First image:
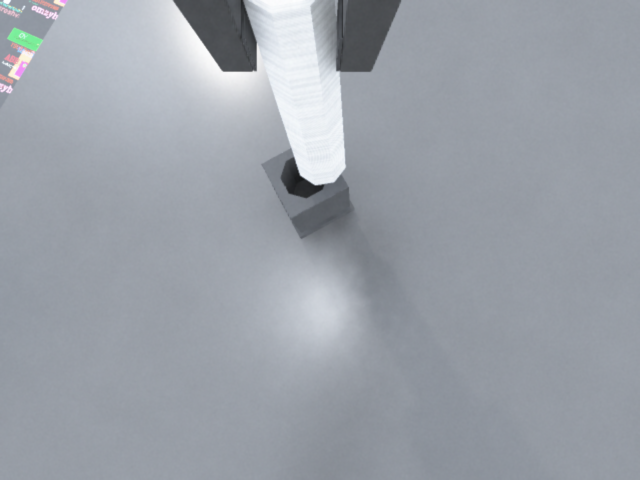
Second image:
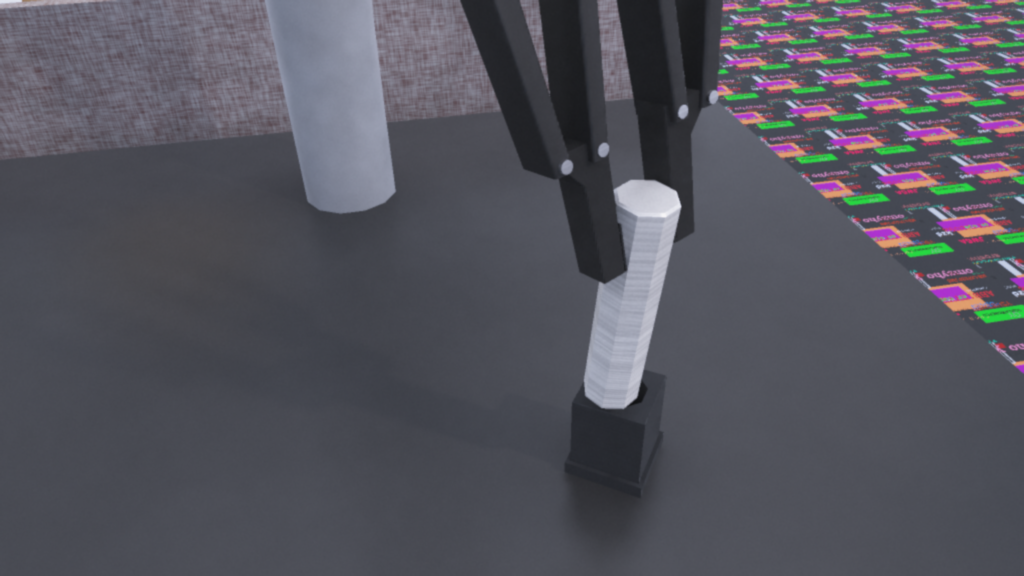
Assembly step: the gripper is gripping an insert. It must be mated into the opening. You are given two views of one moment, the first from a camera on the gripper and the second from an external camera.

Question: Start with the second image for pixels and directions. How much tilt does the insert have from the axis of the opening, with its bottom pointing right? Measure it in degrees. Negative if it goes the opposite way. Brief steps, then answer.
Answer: Bottom at (609, 390)
50 mm back along its center line: (626, 305)
If it were straight, that would be at (616, 298)
The difference has a component of 10.2 px right
At about 2.55 px/mm, that's 10.2 / 2.55 = 4.0 mm
Its tail end leans asin(4.0 / 50) = 5° that way, so its bottom points left
=> -5
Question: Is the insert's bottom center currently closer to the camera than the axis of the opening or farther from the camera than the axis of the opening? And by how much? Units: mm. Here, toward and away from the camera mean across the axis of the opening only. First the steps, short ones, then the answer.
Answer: The second image: bottom at (609, 390), opening at (620, 388)
The first image: bottom at (321, 163), opening at (304, 175)
Let g be the gap along the axis, d the offset away from the second image's camera, and s the offset to the right in the second image
s ≈ -4.5 mm
In the second image it looks -1.2 mm out along the axis: 0.73 g + 0.69 d + 0.01 s = -1.2
In the first image it looks 10.1 mm across the axis (right is positive): -0.92 d - 0.39 s = 10.1
Solving: g = 7.0 mm, d = -9.1 mm
=> 9.1 mm closer
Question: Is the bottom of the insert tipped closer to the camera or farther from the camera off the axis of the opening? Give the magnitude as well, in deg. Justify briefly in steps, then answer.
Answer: Bottom at (609, 390)
50 mm back along its center line: (626, 305)
If it were straight, that would be at (616, 298)
The difference has a component of 5.4 px closer to the camera
At about 1.51 px/mm, that's 5.4 / 1.51 = 3.6 mm
Its tail end leans asin(3.6 / 50) = 4° that way, so its bottom points farther from the camera
=> 4° farther
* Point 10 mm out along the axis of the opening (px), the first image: (301, 168)
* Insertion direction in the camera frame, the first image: [0.09, 0.16, 0.98]
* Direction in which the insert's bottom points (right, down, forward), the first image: [0.09, 0.27, 0.96]
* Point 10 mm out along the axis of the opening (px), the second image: (621, 371)
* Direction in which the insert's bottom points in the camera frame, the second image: [-0.04, 0.76, 0.65]
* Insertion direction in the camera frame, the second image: [0.03, 0.81, 0.59]
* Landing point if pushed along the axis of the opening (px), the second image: (609, 401)
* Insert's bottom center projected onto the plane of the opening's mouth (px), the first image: (322, 168)
